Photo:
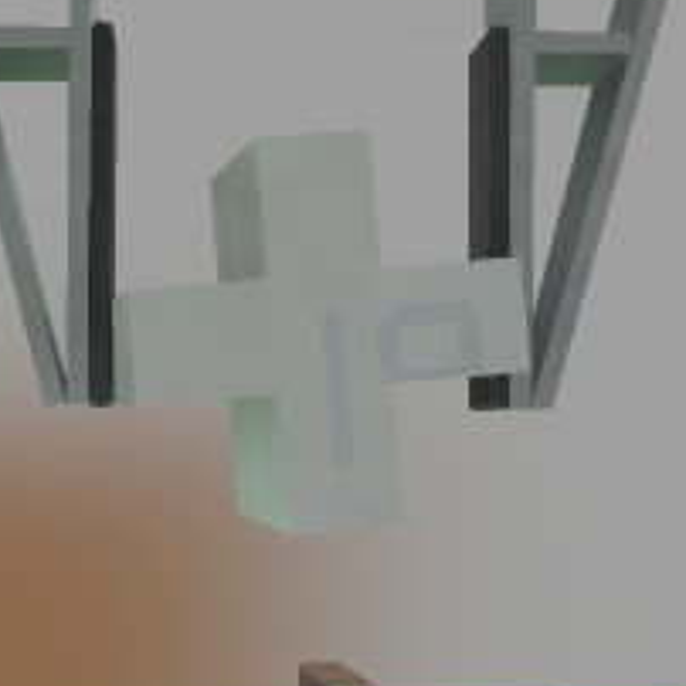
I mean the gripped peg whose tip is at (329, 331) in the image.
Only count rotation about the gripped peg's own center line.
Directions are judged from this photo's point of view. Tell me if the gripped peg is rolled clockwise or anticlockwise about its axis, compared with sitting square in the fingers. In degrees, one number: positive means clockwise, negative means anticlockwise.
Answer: -6
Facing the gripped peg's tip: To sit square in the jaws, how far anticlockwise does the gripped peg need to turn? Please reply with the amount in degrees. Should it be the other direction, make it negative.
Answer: -6
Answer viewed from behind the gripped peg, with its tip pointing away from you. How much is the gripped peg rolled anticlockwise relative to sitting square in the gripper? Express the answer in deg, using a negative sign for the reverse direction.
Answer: -6
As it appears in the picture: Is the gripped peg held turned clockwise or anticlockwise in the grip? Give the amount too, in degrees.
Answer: 6 deg anticlockwise
